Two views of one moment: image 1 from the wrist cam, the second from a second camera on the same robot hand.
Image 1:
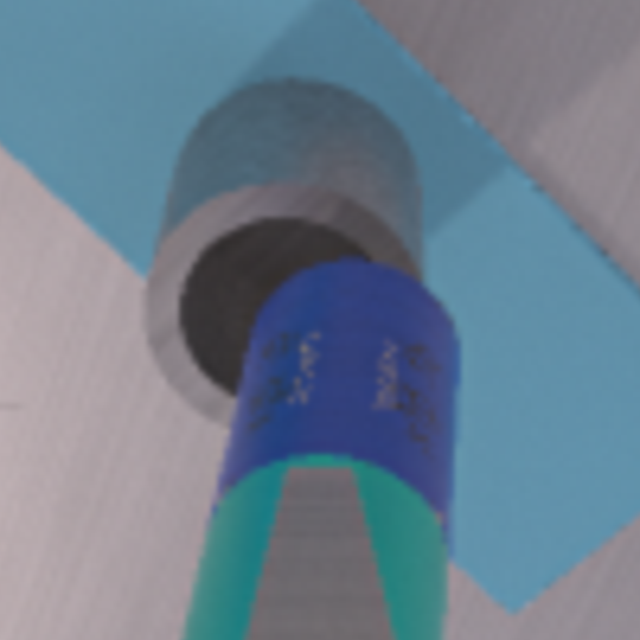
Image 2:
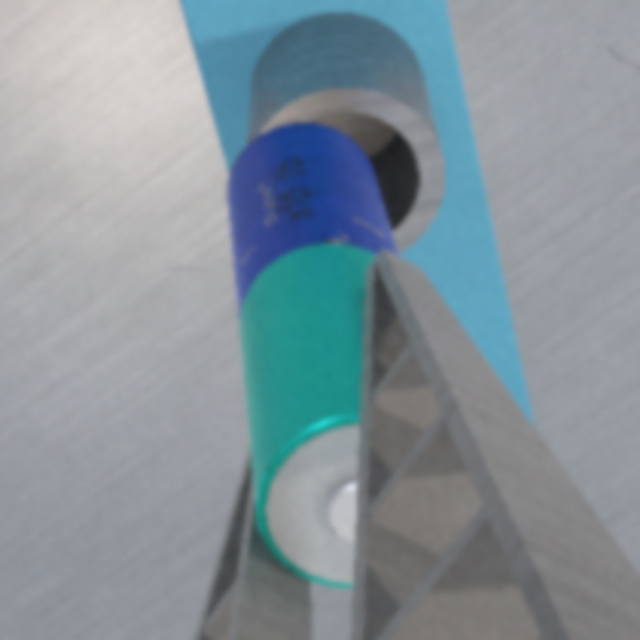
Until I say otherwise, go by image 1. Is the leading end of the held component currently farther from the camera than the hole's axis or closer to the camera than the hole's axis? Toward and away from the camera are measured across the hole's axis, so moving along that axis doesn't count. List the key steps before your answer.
Image 1: tip at (355, 353), hole at (284, 315)
Image 2: tip at (301, 189), hole at (345, 180)
Let g be the gap along the axis, d the offset away from image 1's camera, and s the offset to the right in image 1
s ≈ 6.5 mm
In image 1 it looks 2.6 mm out along the axis: 0.42 g + 0.91 d - 0.04 s = 2.6
In image 2 it looks 0.5 mm out along the axis: 0.42 g - 0.7 d - 0.58 s = 0.5
Solving: g = 8.7 mm, d = -0.9 mm
Final answer: Closer

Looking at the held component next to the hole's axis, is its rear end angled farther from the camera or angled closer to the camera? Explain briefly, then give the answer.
Tip at (355, 353)
10 mm back along its center line: (347, 409)
If it were straight, that would be at (354, 404)
The difference has a component of 4.8 px farther from the camera
At about 10.76 px/mm, that's 4.8 / 10.76 = 0.4 mm
Its rear end leans asin(0.4 / 10) = 2° that way, so its tip points closer to the camera
Final answer: Farther

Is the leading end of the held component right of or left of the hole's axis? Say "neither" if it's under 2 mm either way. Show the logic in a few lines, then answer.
Tip at (355, 353), hole at (284, 315)
Gap along the axis ≈ 8.8 mm
Pushed straight in, it lands at (356, 311)
Its miss has a component of 71.9 px right
Scale that way ≈ 11.03 px/mm
Offset = 71.9 / 11.03 = 6.5 mm
Final answer: Right

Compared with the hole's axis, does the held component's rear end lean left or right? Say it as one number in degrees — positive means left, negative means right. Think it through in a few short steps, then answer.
Tip at (355, 353)
10 mm back along its center line: (347, 409)
If it were straight, that would be at (354, 404)
The difference has a component of 6.3 px left
At about 12.05 px/mm, that's 6.3 / 12.05 = 0.5 mm
Its rear end leans asin(0.5 / 10) = 3° that way, so its tip points right
Final answer: 3
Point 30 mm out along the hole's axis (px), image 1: (269, 473)
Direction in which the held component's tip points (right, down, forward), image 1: [0.08, -0.48, 0.88]
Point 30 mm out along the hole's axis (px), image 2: (356, 293)
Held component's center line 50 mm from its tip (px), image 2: (344, 410)
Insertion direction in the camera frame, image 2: [-0.03, -0.42, 0.91]
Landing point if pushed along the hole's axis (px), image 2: (300, 160)
